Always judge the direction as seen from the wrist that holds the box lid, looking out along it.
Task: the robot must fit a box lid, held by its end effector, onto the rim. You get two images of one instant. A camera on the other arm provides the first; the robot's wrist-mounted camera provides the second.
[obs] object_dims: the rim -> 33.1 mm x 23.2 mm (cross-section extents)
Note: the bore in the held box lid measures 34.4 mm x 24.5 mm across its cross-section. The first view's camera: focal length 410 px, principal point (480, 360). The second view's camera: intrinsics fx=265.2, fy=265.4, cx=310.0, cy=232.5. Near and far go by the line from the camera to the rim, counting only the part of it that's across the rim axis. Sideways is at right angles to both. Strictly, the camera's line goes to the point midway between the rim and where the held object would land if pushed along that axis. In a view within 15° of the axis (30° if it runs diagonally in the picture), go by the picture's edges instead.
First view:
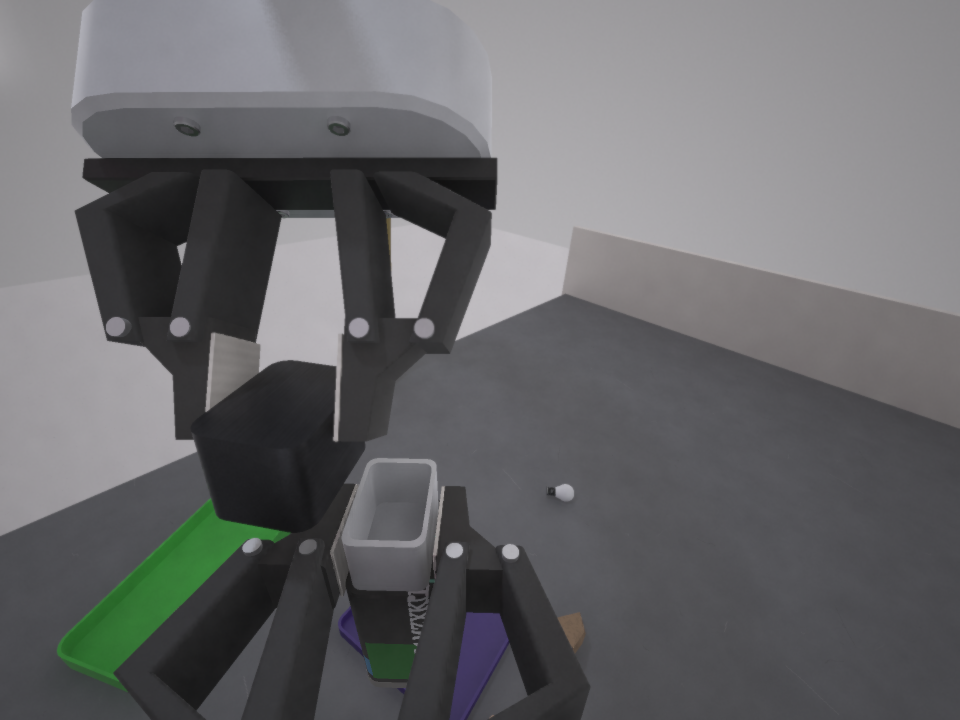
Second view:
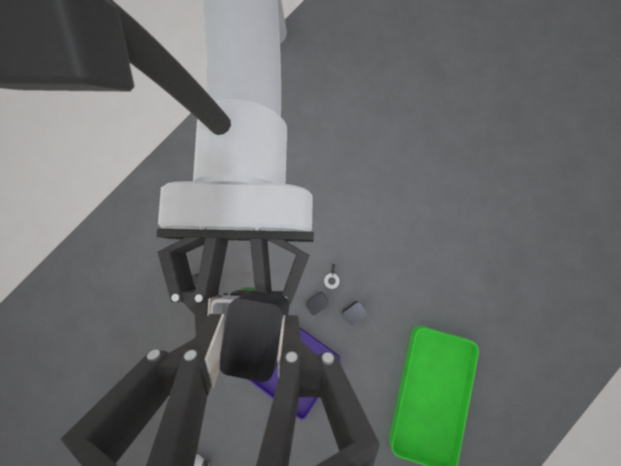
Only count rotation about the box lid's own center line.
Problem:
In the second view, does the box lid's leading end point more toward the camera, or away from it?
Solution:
away
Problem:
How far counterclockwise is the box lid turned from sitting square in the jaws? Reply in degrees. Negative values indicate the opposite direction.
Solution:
-8
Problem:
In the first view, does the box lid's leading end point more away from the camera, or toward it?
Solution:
away
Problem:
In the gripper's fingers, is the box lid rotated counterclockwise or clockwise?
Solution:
clockwise
